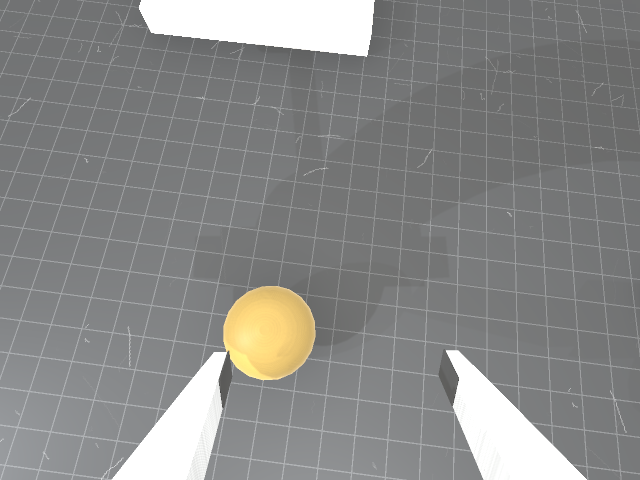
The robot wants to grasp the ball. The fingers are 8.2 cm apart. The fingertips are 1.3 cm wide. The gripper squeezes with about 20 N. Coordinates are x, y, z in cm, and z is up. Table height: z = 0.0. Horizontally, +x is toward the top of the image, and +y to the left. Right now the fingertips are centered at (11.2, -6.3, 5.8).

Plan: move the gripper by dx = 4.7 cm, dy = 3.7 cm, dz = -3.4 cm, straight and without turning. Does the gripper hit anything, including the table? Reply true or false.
false

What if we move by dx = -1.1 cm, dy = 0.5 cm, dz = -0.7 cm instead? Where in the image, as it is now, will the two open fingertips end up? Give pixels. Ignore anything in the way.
(219, 393) and (424, 391)

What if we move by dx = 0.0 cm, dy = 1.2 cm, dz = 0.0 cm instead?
(199, 363) and (410, 362)
